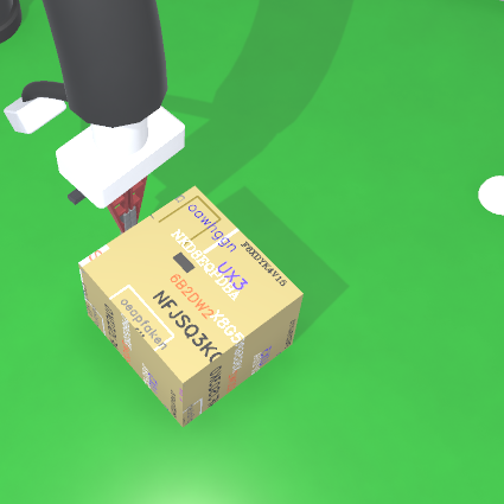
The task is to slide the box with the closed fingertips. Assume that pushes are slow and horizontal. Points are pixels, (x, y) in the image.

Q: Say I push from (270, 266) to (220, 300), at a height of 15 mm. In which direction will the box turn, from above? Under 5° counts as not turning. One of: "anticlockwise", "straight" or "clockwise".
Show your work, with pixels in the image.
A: In the image, it goes mostly left.
The center of mass is at (188, 305). Projected to the push's height, it's at (188, 321).
The push's line passes through the center of mass.
Pushing left, through the center of mass, slides it with almost no turn.
Answer: straight
